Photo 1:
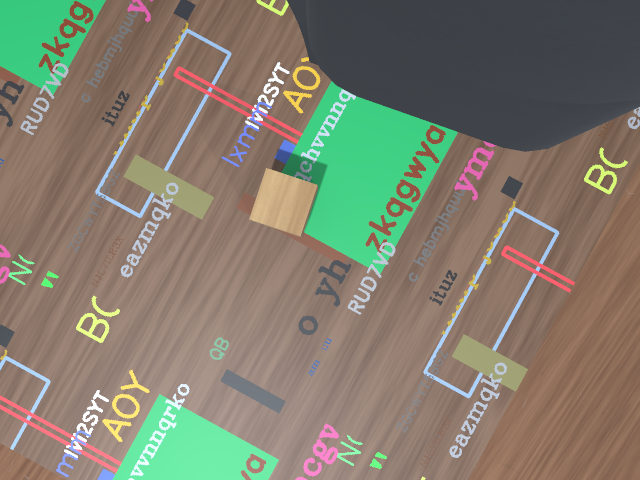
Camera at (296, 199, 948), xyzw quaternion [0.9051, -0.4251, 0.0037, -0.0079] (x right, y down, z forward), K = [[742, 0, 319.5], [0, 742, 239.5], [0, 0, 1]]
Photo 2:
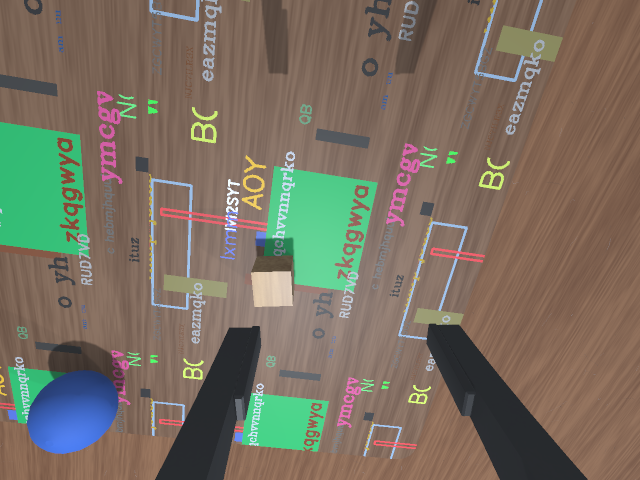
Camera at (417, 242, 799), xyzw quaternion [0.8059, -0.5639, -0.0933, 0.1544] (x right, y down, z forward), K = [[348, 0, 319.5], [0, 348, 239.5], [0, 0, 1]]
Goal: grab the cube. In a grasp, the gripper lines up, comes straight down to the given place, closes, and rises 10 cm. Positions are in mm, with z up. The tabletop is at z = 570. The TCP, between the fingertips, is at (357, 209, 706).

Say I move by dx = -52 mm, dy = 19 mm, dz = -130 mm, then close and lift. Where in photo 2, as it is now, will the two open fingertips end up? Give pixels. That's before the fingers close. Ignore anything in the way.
(239, 273) and (314, 272)

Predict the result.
It's held firmly, and lifts cleanly.

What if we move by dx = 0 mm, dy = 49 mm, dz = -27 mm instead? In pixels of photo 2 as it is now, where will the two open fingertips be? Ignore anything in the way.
(142, 254) and (287, 253)

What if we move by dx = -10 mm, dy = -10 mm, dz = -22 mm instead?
(285, 327) and (421, 325)

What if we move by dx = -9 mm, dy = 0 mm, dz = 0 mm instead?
(252, 356) and (415, 353)

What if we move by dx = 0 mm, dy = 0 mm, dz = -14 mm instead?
(267, 311) and (415, 309)
